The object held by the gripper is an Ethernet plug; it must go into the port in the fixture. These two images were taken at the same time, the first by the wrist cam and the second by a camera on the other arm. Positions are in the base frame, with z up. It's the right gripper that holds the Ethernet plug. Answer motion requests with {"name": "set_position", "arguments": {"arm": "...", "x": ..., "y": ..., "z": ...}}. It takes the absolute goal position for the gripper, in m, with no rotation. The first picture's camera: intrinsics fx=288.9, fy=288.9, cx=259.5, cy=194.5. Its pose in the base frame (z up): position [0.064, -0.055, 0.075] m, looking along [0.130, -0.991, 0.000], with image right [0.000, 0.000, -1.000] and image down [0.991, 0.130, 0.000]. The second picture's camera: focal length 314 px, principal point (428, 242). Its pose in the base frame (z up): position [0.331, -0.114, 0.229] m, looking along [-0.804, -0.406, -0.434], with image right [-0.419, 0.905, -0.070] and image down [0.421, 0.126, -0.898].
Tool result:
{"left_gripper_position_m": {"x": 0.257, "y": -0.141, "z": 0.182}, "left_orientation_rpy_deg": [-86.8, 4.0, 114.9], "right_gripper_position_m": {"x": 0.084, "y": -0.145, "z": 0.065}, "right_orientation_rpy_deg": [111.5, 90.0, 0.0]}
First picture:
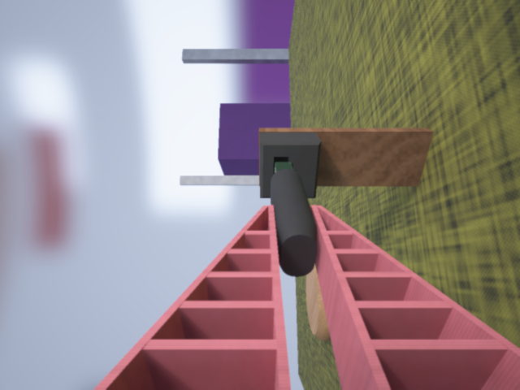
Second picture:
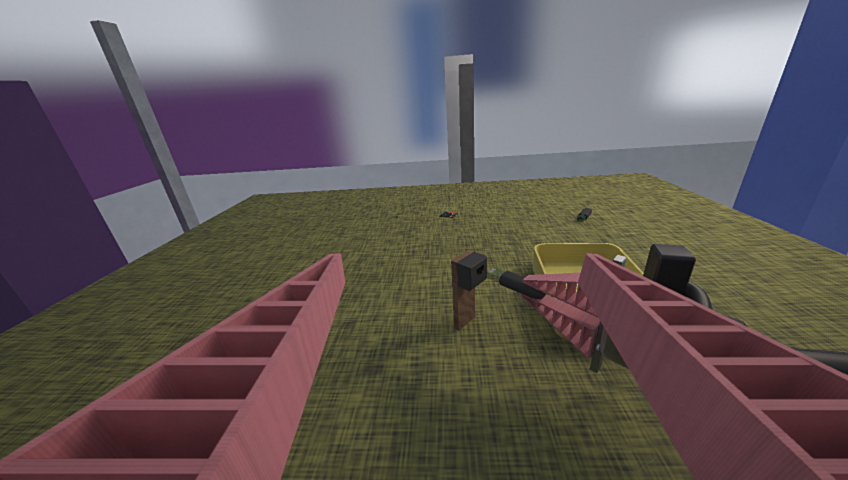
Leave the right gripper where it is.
{"name": "set_position", "arguments": {"arm": "right", "x": 0.084, "y": -0.145, "z": 0.065}}
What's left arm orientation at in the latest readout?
[-86.8, 4.0, 114.9]
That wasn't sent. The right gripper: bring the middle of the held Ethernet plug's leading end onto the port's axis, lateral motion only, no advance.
{"name": "set_position", "arguments": {"arm": "right", "x": 0.086, "y": -0.146, "z": 0.065}}
